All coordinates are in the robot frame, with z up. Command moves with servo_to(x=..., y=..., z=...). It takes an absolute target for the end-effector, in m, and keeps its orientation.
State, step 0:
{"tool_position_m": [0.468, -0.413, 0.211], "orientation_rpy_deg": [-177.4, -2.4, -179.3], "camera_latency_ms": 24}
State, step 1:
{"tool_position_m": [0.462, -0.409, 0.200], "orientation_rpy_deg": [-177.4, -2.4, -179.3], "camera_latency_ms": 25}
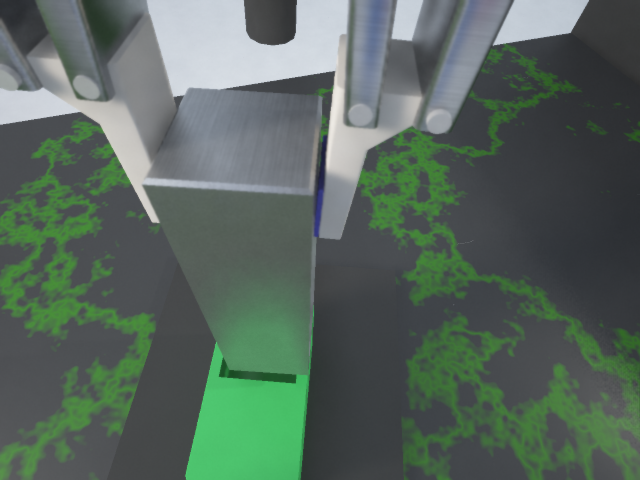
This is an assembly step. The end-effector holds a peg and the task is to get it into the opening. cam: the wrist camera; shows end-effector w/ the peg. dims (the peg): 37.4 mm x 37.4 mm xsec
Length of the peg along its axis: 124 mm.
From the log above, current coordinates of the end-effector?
[0.462, -0.409, 0.200]
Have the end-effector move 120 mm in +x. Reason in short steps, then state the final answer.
Now at [0.462, -0.409, 0.200]
Move by [0.120, 0.000, 0.000]
x: 0.462 + 0.120 = 0.582
y: -0.409 + 0.000 = -0.409
z: 0.200 + 0.000 = 0.200
=> servo_to(x=0.582, y=-0.409, z=0.200)
